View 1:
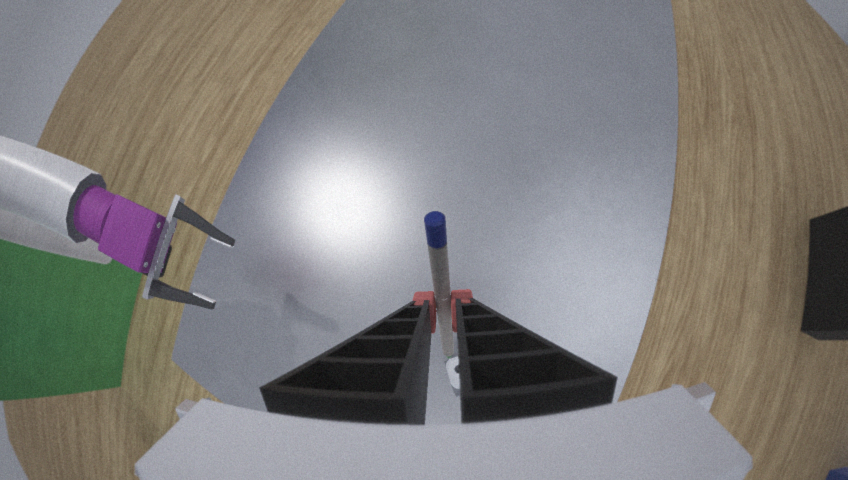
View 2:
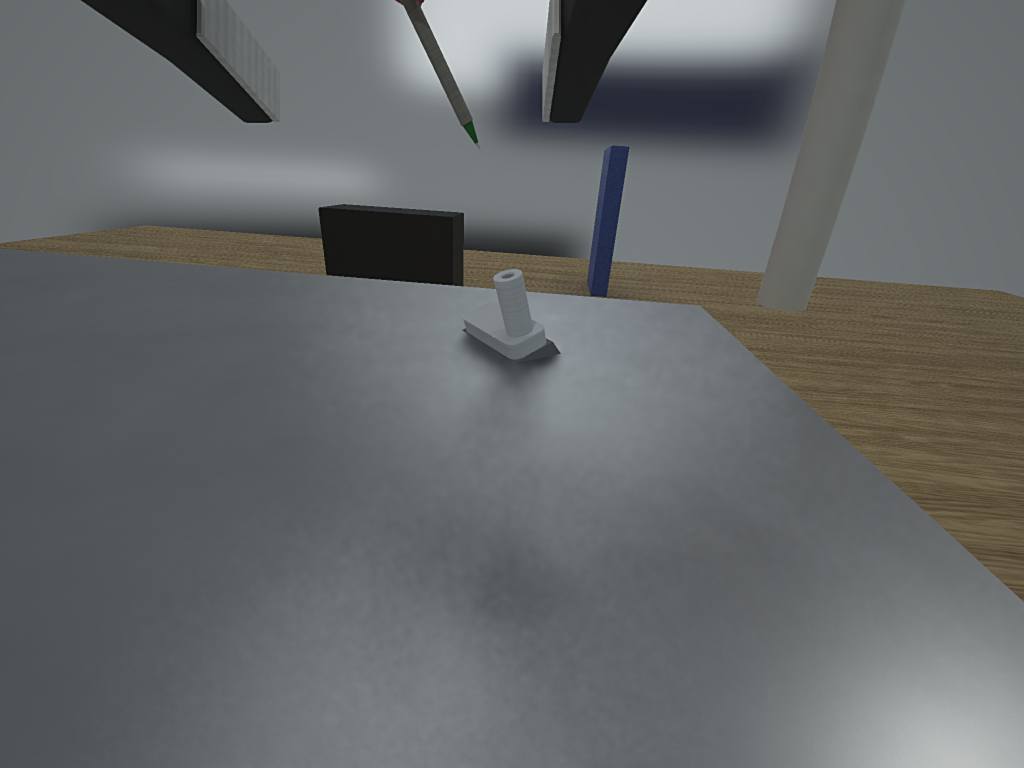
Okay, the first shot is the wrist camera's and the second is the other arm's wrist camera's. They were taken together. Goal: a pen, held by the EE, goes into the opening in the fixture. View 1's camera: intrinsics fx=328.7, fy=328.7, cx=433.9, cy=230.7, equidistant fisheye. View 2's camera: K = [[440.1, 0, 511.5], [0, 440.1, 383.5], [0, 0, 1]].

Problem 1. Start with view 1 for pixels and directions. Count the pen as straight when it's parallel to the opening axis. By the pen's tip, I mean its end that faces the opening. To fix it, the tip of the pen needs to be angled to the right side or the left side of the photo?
It needs to be angled to the right side.
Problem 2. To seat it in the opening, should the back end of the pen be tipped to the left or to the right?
left
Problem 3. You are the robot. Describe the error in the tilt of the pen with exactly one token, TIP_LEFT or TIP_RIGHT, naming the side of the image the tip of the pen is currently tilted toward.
TIP_LEFT
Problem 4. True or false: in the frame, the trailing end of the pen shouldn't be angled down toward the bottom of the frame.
False
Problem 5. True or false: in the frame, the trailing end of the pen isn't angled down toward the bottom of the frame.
True
